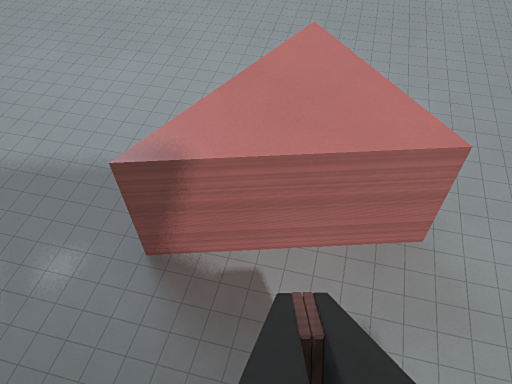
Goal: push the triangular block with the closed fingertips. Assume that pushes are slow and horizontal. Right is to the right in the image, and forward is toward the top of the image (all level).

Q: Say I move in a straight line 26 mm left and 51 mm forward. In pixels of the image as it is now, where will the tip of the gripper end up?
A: [208, 165]

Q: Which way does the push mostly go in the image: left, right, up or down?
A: up

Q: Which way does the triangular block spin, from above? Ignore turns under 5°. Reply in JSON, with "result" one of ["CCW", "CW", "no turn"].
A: {"result": "CW"}
